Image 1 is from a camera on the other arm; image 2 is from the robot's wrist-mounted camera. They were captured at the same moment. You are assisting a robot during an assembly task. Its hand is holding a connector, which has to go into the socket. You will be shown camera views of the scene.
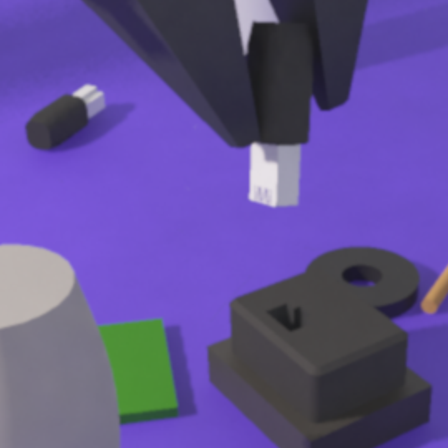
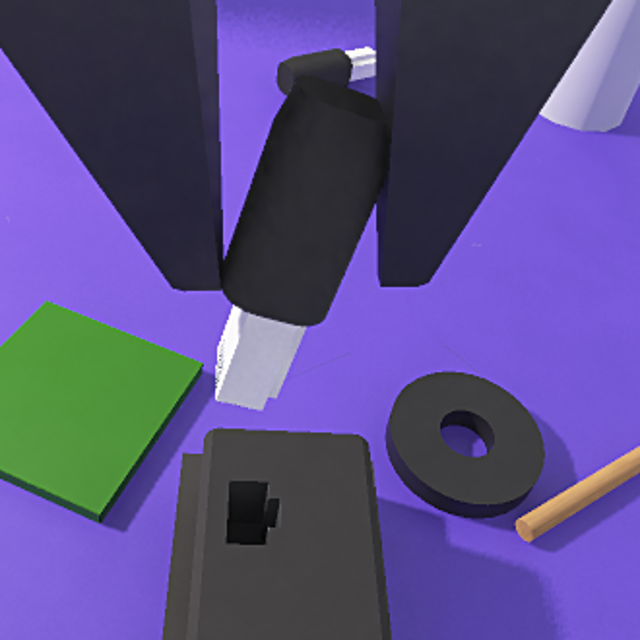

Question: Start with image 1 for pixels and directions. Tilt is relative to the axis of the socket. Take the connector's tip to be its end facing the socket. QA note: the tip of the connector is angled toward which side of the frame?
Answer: Left

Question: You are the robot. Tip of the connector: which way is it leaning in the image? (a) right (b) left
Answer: b

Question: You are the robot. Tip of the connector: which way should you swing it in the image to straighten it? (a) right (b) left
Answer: a

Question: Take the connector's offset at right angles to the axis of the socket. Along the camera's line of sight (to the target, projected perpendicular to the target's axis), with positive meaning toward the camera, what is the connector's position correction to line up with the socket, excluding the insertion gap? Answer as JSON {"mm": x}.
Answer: {"mm": -2}

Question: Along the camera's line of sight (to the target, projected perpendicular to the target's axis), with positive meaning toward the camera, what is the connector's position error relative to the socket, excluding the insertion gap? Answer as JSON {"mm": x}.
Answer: {"mm": 2}

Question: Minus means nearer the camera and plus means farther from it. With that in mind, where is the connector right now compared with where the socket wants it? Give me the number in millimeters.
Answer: -2 mm

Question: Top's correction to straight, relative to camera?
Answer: 19° toward the camera.

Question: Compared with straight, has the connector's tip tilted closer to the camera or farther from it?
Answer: Closer to the camera.

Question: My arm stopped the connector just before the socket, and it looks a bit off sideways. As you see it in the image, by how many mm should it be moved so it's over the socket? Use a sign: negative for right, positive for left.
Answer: -3 mm
